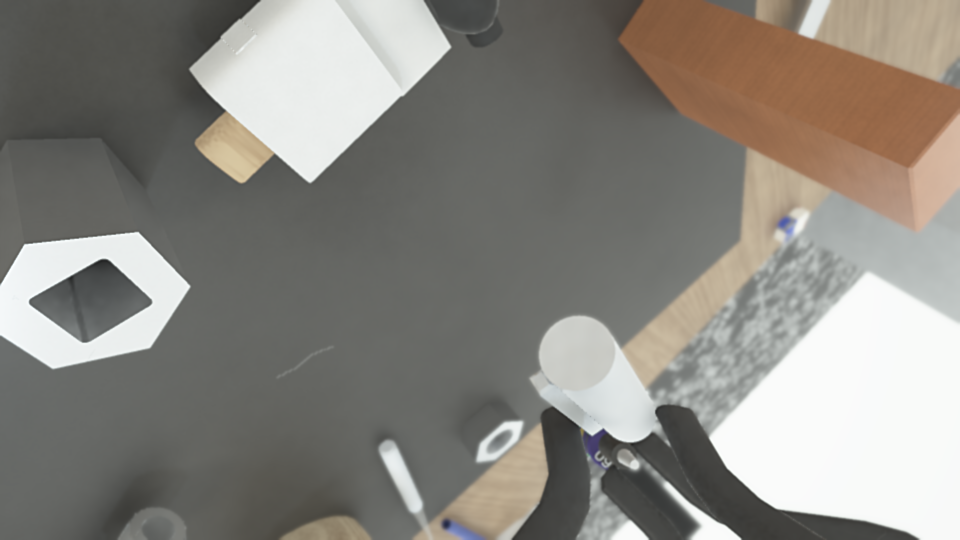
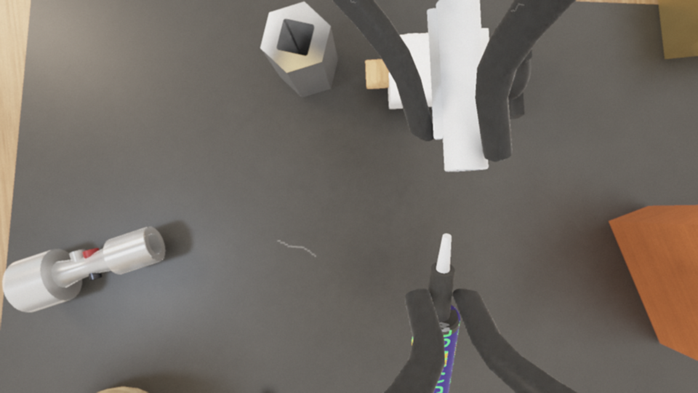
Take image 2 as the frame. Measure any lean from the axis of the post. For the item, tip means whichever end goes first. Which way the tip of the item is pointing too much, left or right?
It points too much to the right.
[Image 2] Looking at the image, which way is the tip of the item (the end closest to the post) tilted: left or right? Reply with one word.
right
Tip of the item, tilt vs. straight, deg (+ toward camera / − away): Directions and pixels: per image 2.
26°
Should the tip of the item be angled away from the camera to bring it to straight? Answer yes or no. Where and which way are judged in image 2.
yes
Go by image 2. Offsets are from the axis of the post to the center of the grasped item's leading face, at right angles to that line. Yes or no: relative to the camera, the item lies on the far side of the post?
Yes
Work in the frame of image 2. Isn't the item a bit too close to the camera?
No
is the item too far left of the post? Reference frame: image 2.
no
